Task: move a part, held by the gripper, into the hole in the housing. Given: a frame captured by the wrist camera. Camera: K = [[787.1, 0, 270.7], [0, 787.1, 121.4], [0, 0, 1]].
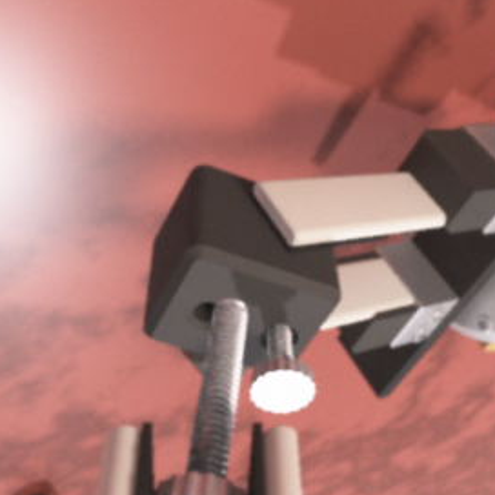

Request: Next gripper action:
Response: Tilt the part's rear end 6 degrees right and 5 degrees farther from the camera, pivoting on its tip. Shift the part 4 mm left and 30 mm farther from the camera. Then push it straight in.
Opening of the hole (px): [207, 316]
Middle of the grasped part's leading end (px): [231, 310]
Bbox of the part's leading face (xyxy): [214, 297, 247, 322]
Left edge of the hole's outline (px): [192, 316]
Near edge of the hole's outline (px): [207, 306]
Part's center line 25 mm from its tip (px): [209, 454]
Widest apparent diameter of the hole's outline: 29 px
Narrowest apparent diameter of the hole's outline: 20 px
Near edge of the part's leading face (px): [231, 297]
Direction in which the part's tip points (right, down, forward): [0.06, -0.48, 0.88]
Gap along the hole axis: 27 mm
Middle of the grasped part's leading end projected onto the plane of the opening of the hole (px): [230, 196]
